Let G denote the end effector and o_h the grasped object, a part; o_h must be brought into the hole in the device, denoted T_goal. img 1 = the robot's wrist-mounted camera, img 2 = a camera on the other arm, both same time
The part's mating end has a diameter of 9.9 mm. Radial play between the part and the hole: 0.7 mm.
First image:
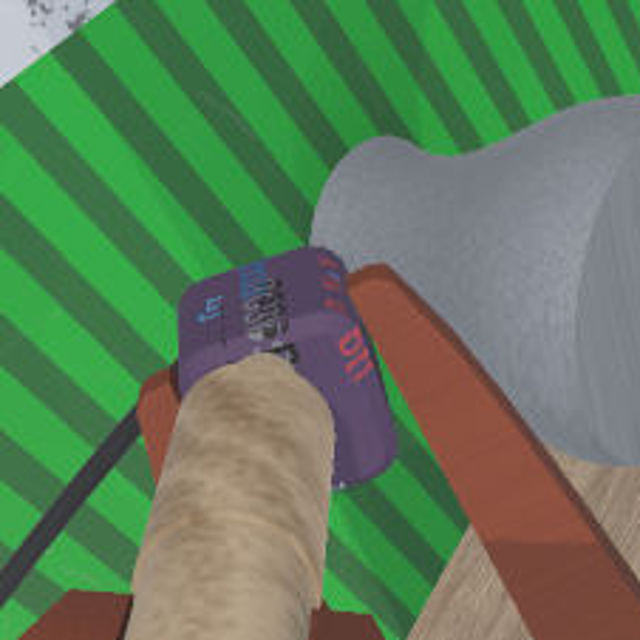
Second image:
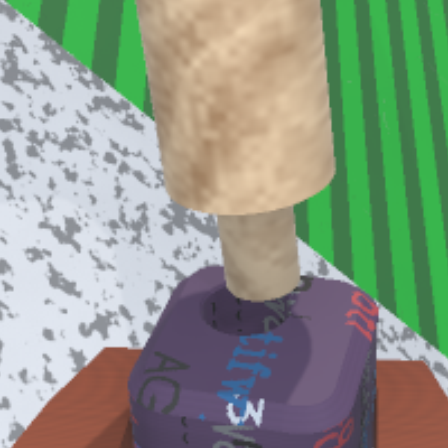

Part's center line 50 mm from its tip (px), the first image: (230, 573)
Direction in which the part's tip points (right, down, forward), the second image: [0.08, 0.89, 0.45]
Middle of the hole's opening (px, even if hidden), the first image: (264, 404)

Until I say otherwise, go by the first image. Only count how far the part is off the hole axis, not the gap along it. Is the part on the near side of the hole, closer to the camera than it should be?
Yes
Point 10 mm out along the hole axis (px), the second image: (243, 243)
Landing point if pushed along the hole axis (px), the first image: (264, 378)

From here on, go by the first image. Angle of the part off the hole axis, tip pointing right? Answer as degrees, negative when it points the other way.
7

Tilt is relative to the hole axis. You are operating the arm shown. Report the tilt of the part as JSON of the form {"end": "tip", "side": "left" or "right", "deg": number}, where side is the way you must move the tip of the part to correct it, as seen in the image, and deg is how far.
{"end": "tip", "side": "left", "deg": 7}
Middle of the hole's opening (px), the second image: (245, 306)
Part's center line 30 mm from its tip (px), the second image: (237, 69)
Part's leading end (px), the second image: (263, 282)
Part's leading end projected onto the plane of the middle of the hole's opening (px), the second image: (264, 289)
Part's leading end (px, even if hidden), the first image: (264, 382)

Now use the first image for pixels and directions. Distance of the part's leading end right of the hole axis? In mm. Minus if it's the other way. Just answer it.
0.5

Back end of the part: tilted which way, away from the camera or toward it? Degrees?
Toward the camera, 3°

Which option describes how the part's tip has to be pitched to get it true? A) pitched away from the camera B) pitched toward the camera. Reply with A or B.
B
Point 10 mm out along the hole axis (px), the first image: (267, 439)
